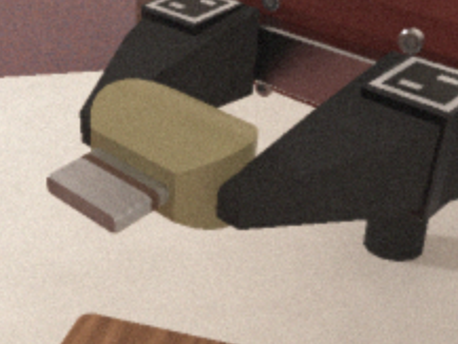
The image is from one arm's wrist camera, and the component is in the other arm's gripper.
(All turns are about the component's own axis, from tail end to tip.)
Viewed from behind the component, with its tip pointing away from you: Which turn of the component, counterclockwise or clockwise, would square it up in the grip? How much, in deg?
clockwise, 1.5°
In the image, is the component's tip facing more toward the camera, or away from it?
toward
